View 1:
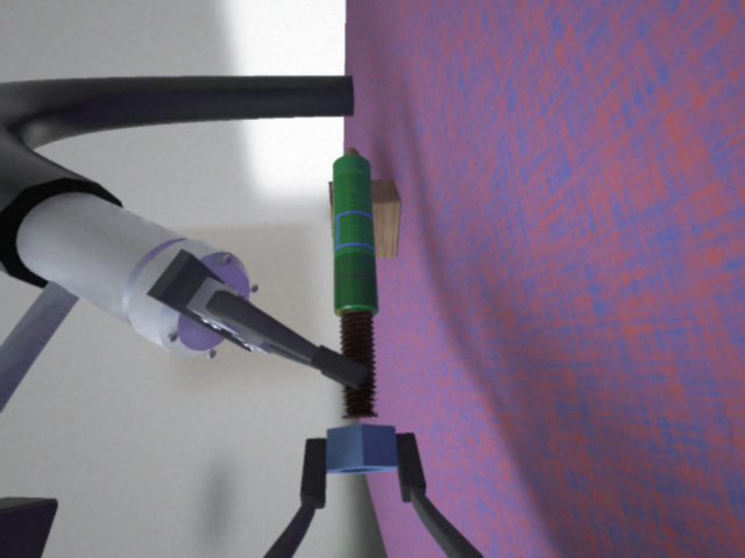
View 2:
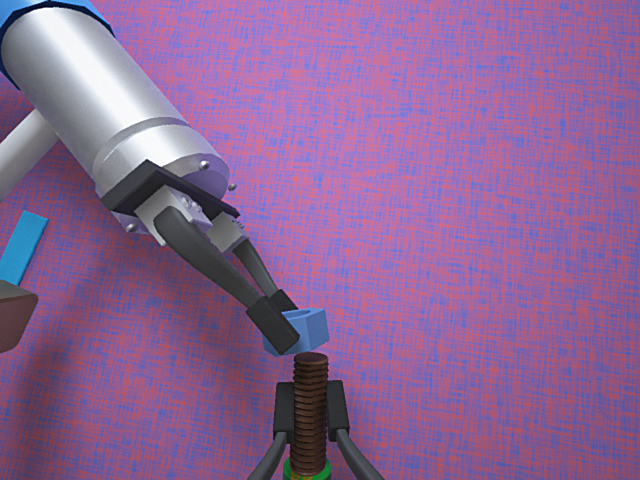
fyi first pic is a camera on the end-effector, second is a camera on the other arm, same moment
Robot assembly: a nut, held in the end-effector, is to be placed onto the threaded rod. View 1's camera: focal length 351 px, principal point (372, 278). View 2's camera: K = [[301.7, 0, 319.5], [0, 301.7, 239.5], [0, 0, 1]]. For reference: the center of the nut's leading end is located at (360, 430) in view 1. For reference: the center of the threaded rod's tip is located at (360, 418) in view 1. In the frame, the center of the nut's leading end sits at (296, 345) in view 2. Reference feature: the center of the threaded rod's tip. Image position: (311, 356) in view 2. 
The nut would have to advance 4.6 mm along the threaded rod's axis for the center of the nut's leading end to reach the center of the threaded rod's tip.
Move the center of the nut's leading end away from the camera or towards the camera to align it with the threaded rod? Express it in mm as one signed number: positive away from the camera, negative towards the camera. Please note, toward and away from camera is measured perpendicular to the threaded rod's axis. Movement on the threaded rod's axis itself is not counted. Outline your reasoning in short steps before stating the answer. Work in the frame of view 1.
View 1: leading end at (360, 430), threaded rod at (360, 418)
View 2: leading end at (296, 345), threaded rod at (311, 356)
Let g be the gap along the axis, d the offset away from view 1's camera, and s the offset to the right in view 1
s ≈ 0.0 mm
In view 1 it looks 4.6 mm out along the axis: 1.0 g = 4.6
In view 2 it looks -6.6 mm across the axis (right is positive): 1.0 d + 0.04 s = -6.6
Solving: g = 4.6 mm, d = -6.6 mm
Answer: 6.6

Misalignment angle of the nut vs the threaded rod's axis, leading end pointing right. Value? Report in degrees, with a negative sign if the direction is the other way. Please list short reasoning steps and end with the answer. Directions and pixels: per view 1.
Leading end at (360, 430)
10 mm back along its center line: (361, 459)
If it were straight, that would be at (361, 459)
The difference has a component of 0.1 px left
At about 2.65 px/mm, that's 0.1 / 2.65 = 0.0 mm
Its rear end leans asin(0.0 / 10) = 0° that way
Answer: 0

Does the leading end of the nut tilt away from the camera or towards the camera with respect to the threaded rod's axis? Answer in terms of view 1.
Away
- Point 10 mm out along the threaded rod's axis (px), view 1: (361, 444)
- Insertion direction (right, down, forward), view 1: [-0.05, -0.93, 0.37]
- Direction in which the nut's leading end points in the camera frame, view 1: [-0.05, -0.84, 0.54]
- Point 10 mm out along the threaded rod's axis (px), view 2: (312, 333)
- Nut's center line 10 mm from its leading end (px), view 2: (293, 322)
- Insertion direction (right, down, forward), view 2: [-0.03, 1.00, -0.08]
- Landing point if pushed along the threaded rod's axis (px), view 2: (296, 356)
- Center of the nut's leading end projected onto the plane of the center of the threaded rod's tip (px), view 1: (360, 418)
